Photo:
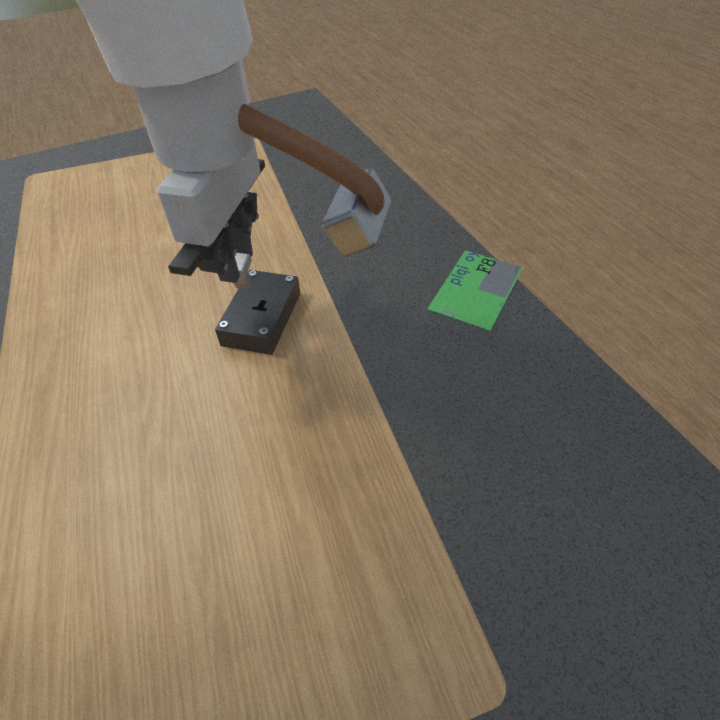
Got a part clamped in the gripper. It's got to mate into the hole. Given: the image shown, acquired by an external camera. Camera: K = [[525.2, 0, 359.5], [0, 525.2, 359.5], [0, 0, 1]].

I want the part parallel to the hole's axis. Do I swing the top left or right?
Right

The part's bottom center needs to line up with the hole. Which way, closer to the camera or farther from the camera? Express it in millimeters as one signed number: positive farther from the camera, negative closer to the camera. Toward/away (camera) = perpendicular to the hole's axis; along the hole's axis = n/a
-3.7

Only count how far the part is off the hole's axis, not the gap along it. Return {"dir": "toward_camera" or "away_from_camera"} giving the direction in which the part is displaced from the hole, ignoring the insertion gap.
{"dir": "away_from_camera"}

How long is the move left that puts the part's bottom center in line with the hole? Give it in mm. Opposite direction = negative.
-7.7

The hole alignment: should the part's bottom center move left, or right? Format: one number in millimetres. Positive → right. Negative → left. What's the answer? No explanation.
7.7

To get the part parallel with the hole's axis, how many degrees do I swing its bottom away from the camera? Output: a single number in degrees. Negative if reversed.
-13.2

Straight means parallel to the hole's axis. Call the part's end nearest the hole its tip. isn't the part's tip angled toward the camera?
no

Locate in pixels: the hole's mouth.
(261, 305)

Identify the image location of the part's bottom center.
(245, 282)

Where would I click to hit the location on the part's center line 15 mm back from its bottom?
(239, 271)

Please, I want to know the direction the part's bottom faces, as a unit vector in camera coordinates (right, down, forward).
[0.08, 0.43, 0.90]

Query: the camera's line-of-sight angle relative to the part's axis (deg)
37.8 deg

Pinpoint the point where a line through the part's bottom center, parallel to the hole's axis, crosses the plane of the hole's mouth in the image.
(251, 304)
